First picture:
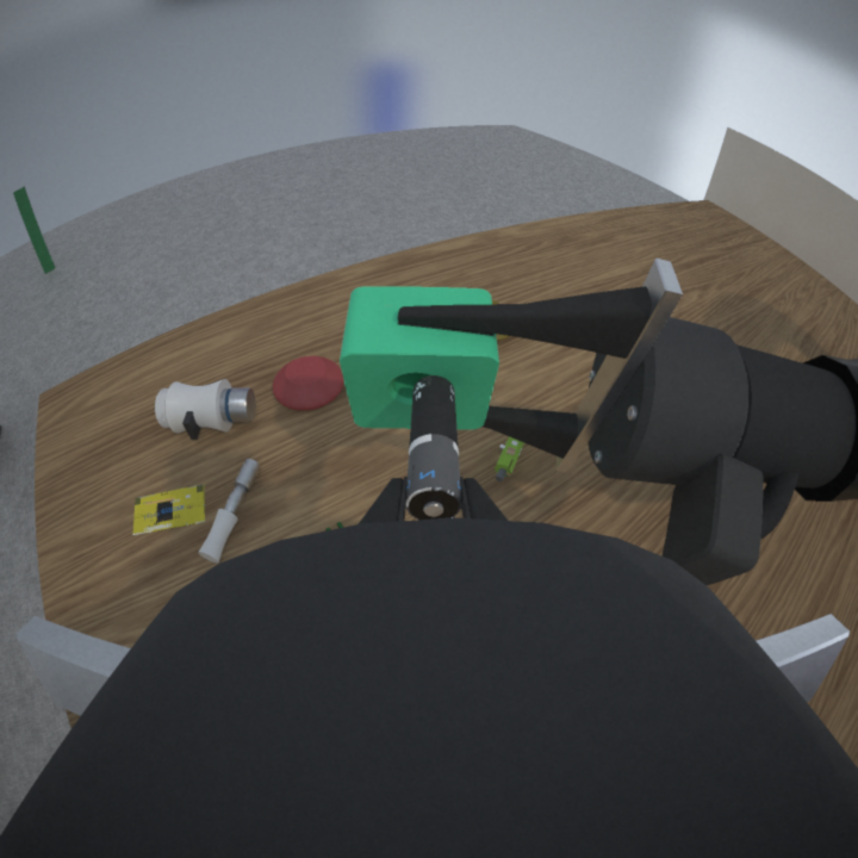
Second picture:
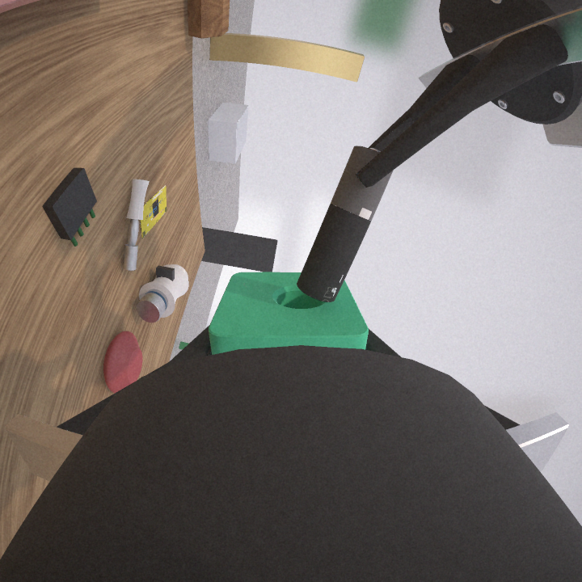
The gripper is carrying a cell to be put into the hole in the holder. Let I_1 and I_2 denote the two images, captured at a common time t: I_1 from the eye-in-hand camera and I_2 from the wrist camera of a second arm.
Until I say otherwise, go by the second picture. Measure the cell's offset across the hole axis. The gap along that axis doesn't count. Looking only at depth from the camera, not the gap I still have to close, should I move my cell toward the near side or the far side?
Toward the far side.
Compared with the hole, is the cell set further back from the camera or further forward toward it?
Further forward
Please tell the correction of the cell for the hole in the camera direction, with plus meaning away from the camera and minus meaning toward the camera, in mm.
+5.5 mm
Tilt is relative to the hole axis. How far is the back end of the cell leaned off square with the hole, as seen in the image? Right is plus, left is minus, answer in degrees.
20°
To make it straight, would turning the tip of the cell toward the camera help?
No
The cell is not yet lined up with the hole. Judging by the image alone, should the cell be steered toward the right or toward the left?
Toward the left
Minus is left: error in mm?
5.4 mm
